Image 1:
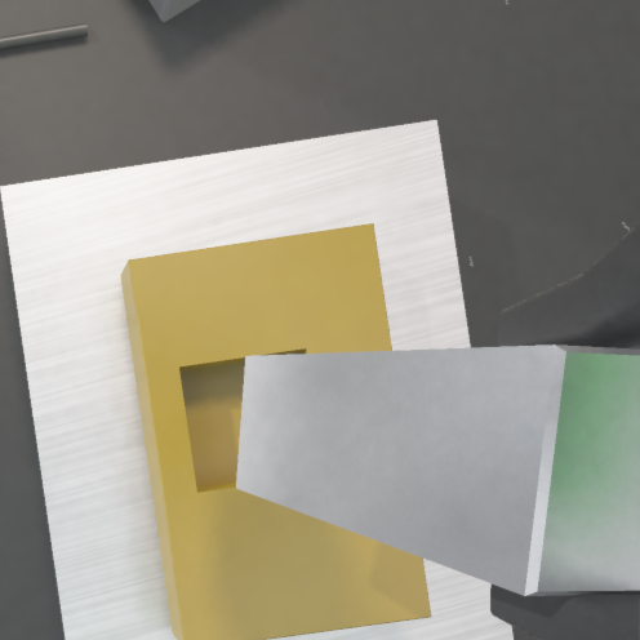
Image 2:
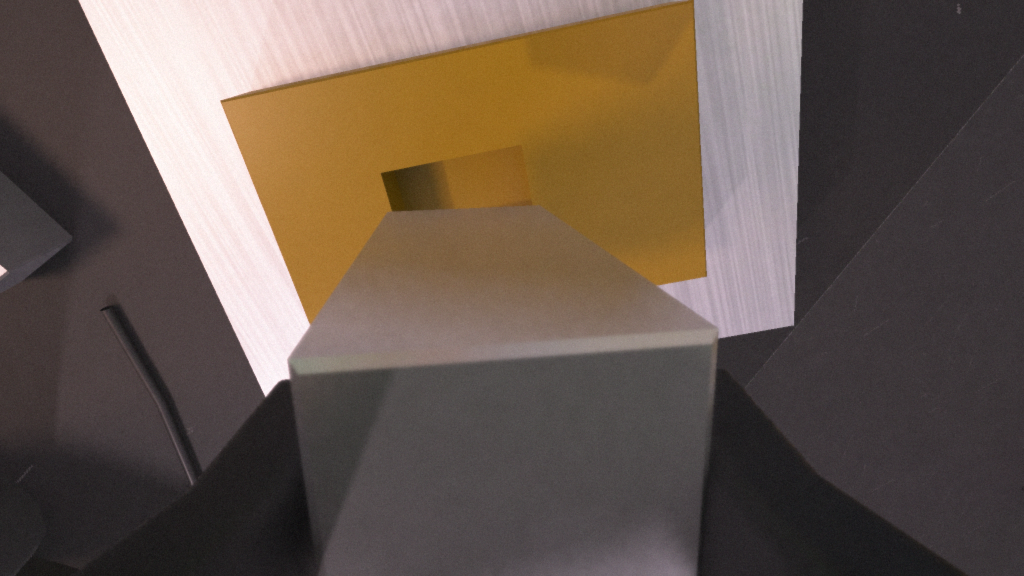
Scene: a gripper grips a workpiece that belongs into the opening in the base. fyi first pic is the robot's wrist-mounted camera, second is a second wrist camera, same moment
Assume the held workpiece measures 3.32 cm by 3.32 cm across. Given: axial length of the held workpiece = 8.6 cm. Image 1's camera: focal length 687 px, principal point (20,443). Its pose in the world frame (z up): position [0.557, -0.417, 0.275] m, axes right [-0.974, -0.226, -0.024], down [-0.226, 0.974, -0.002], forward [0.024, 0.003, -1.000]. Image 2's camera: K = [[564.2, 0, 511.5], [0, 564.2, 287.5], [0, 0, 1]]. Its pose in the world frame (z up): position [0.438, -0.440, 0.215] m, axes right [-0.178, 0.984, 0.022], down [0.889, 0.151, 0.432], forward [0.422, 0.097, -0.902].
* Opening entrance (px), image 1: (251,420)
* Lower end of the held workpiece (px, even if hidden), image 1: (300,424)
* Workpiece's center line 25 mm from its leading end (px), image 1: (362,433)
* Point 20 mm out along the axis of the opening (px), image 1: (273,418)
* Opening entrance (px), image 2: (466,226)
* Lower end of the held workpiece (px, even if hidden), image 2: (468,280)
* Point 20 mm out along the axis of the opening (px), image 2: (462,251)
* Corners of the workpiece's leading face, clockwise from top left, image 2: (392,215), (535,208), (537,340), (403,350)
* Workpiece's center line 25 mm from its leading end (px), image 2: (474,314)
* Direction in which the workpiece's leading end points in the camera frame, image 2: [-0.12, -0.26, 0.96]
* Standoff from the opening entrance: 38.7 mm
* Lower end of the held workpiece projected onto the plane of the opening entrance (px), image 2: (474,224)
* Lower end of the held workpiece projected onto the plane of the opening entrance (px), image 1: (252,428)
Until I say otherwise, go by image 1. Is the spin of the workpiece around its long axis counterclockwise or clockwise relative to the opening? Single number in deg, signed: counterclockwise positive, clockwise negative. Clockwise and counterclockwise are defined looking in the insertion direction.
-10
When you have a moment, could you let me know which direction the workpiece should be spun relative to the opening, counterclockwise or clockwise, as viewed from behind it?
Counterclockwise
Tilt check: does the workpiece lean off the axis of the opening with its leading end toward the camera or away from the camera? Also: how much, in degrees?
10 degrees toward
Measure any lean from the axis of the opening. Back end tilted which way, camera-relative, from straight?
Away from the camera.
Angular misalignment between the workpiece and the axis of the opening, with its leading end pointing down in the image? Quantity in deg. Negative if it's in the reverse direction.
-7
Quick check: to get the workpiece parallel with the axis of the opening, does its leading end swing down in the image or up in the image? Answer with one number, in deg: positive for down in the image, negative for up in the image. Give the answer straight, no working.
7
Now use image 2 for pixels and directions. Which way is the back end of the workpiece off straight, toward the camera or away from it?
Toward the camera, by 11°.
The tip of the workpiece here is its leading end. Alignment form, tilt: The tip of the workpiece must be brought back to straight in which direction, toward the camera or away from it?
The tip must be brought back 11° toward the camera.
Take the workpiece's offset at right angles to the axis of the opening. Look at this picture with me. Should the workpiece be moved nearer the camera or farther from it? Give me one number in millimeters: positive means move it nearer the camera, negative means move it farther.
-0.8 mm
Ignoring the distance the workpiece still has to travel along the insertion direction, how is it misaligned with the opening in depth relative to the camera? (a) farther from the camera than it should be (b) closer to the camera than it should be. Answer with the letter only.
b
